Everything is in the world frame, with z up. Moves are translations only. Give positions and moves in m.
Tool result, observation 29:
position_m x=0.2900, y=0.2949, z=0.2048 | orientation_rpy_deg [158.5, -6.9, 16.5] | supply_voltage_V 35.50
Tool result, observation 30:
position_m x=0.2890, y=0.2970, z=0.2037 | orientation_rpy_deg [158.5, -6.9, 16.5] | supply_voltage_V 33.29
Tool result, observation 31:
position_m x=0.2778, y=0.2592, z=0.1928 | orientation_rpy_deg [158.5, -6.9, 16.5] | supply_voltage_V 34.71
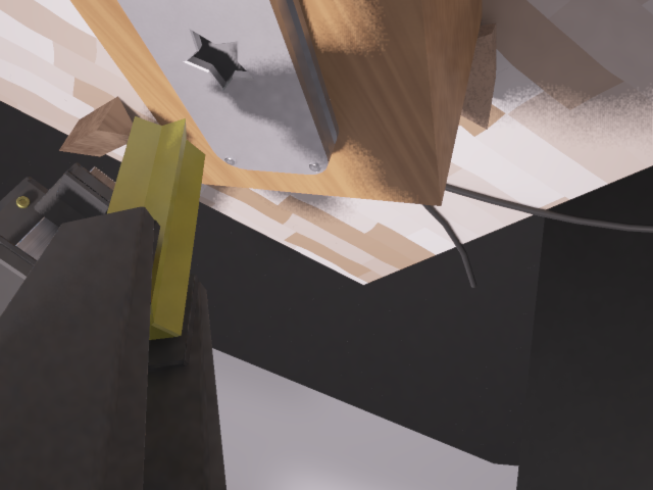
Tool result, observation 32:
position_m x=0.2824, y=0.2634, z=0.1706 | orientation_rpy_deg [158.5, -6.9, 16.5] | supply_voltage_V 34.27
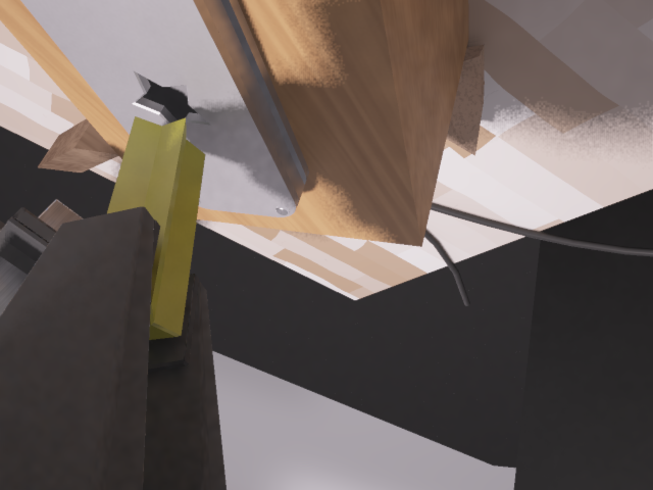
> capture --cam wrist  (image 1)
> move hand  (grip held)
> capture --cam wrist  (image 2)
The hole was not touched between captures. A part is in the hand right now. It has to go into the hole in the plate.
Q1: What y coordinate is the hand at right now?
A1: 0.2634
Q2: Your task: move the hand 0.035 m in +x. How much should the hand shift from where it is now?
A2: x=0.0350, y=0.0000, z=0.0000
